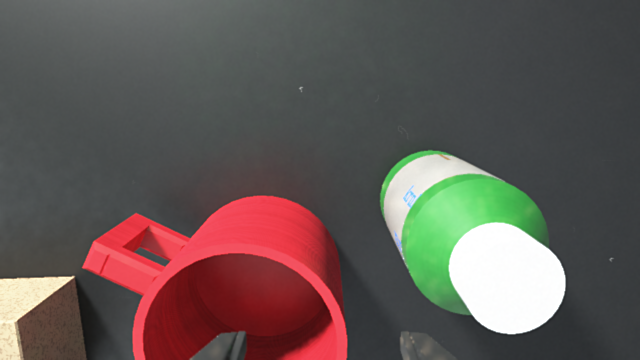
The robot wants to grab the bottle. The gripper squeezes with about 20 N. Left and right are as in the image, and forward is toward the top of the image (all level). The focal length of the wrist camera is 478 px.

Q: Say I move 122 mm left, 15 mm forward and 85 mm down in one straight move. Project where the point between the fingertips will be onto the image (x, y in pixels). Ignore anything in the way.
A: [29, 201]

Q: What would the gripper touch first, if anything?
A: Nothing
